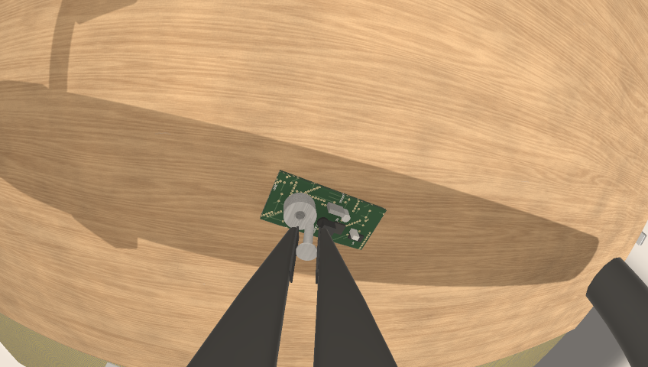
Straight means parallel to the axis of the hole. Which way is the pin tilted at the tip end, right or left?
Right
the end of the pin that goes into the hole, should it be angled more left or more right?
left
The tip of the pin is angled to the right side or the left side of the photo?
It is angled to the right side.
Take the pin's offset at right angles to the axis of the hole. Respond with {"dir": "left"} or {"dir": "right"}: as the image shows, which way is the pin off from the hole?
{"dir": "right"}
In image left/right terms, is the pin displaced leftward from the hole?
No
